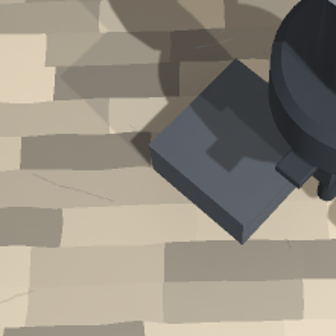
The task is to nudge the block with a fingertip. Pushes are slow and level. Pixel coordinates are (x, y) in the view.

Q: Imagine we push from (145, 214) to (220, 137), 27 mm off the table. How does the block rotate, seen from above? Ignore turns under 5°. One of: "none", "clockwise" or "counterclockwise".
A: clockwise
